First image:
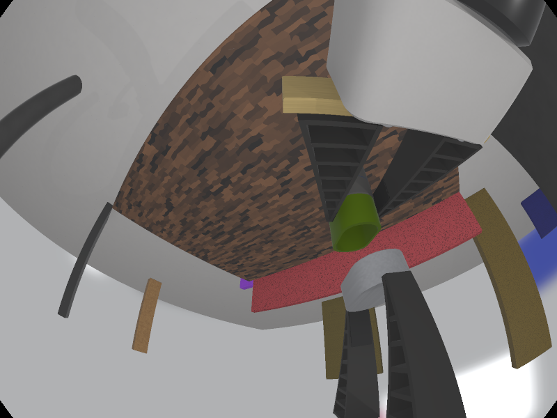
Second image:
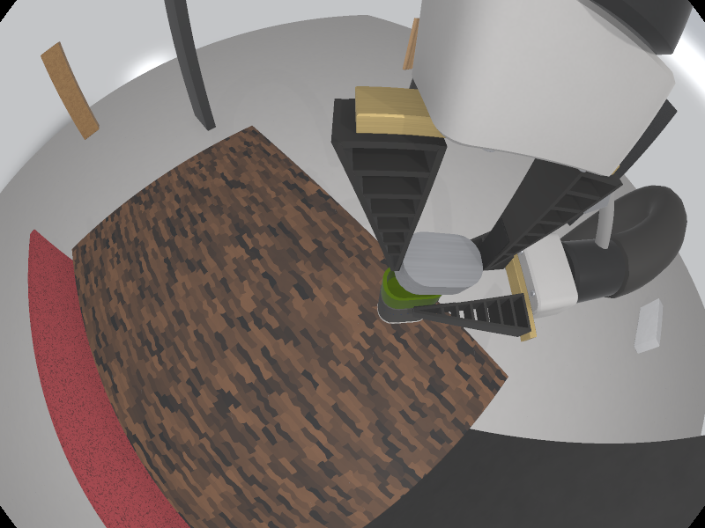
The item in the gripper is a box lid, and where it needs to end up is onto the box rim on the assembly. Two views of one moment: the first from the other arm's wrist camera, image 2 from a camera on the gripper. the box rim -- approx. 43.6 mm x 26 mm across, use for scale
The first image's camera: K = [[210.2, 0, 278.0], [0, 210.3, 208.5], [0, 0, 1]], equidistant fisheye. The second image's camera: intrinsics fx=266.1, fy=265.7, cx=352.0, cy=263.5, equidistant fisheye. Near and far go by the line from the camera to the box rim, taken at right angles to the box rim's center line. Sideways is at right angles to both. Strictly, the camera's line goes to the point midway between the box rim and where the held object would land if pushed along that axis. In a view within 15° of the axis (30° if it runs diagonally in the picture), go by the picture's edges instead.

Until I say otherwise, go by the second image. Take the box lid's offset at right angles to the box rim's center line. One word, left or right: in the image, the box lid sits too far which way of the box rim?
right
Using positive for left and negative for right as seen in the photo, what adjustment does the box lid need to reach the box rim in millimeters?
+6.7 mm
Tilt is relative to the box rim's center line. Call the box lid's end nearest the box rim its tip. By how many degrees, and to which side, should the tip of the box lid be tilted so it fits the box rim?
11° to the right
